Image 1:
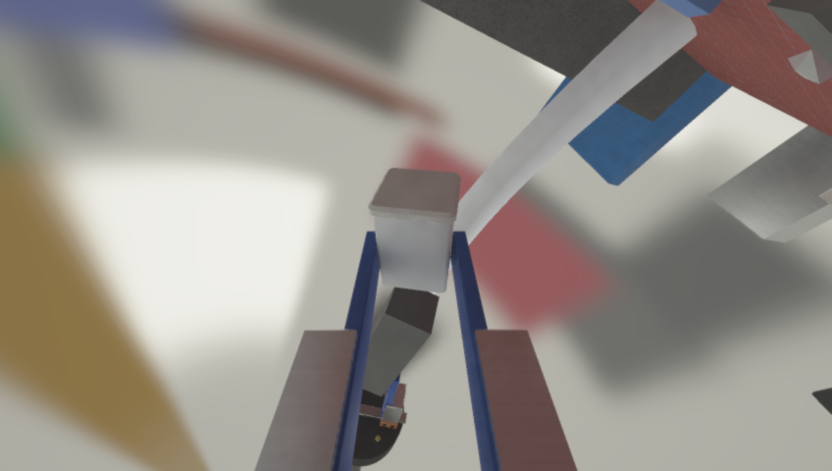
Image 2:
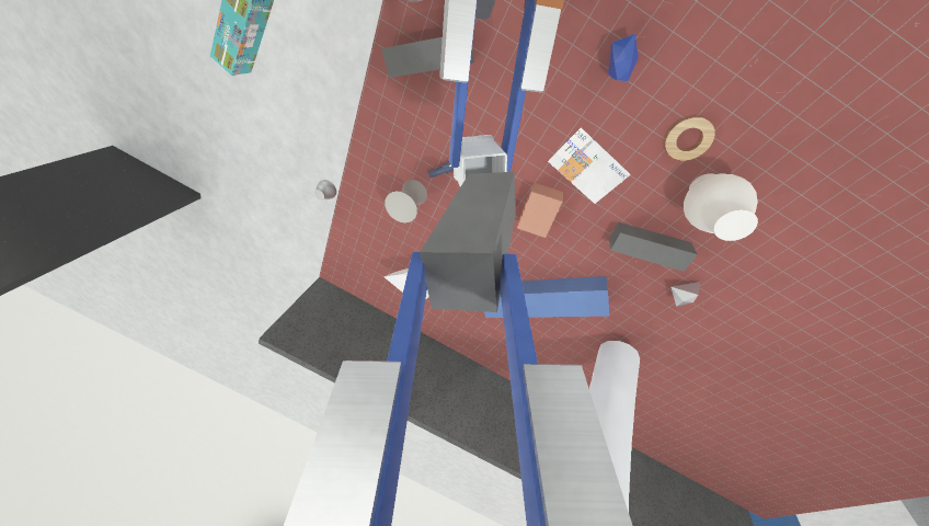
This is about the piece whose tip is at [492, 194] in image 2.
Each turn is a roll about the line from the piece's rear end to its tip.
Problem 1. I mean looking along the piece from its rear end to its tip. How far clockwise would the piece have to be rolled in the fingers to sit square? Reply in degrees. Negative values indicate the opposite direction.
7.4
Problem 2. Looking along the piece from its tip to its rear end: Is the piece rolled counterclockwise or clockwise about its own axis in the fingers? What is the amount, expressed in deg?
clockwise, 7.4°
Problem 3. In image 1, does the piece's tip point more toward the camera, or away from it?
toward
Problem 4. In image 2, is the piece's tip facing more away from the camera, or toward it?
away
